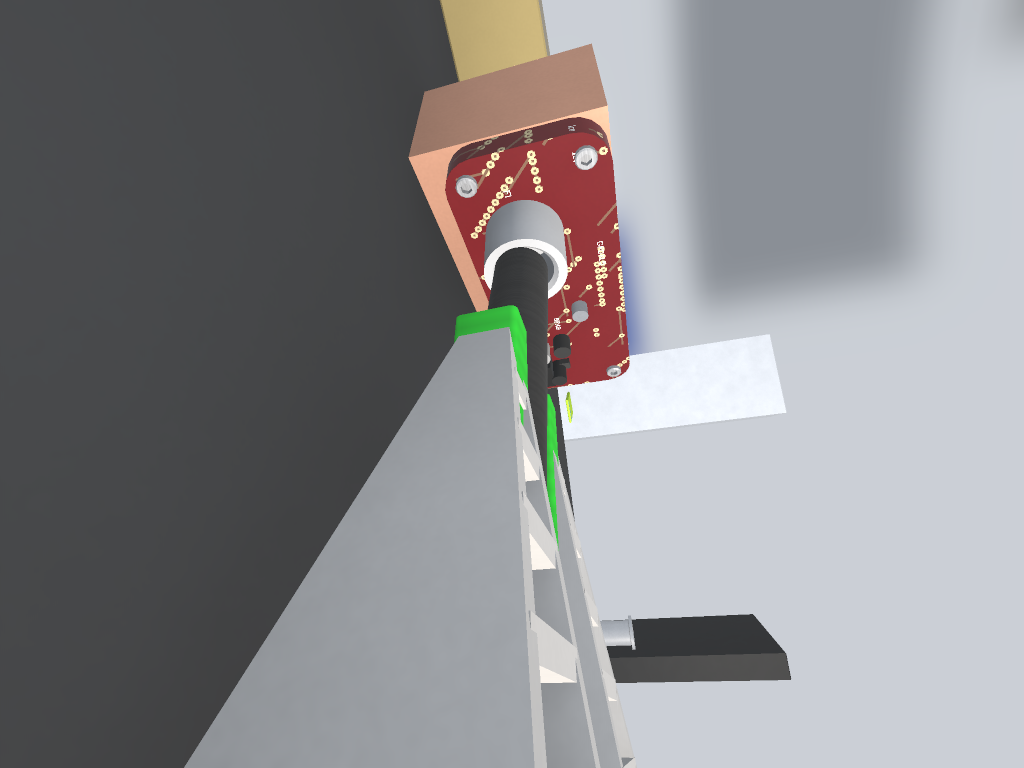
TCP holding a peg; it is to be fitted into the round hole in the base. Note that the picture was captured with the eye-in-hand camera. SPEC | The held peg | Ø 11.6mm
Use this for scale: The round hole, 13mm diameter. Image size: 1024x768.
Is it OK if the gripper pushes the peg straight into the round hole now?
No. Swing the peg's tail end 3° to the right and 11° away from the viewer, pivoting on its tip. Move the peg 1.0 mm to the right and 3.3 mm away from the viewer. Then guide it straight in.
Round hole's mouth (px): (525, 273)
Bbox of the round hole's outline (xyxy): [497, 250, 554, 294]
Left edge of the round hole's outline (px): (497, 274)
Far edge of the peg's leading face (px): (521, 295)
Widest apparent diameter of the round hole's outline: 57 px
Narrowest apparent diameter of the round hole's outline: 44 px
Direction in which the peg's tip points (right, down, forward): [0.06, -0.68, 0.73]
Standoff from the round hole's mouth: 3.2 mm
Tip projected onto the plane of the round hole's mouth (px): (521, 262)
